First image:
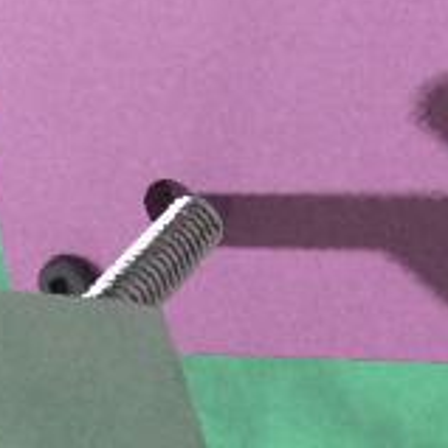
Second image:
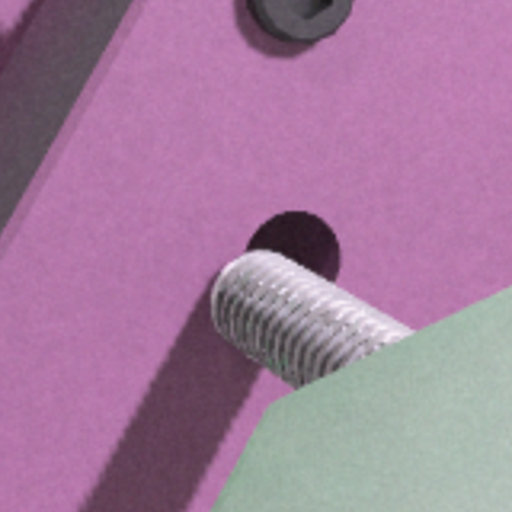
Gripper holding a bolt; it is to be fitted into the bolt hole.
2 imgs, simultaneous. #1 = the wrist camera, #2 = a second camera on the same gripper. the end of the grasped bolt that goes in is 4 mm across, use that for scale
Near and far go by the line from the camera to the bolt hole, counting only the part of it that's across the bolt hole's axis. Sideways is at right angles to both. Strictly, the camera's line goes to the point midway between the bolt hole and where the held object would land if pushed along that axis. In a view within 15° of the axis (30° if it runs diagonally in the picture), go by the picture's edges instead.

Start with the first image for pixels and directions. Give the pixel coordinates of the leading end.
[198, 222]
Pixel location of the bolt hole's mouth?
[172, 208]
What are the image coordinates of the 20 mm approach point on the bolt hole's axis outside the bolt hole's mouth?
[25, 370]
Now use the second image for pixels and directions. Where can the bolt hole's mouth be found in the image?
[292, 263]
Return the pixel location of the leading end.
[253, 297]
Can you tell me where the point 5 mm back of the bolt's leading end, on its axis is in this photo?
[304, 329]
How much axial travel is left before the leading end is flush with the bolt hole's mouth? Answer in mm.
0 mm
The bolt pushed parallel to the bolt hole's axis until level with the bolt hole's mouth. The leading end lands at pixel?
[251, 296]
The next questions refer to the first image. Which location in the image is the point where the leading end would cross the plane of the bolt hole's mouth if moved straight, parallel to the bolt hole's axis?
[199, 220]
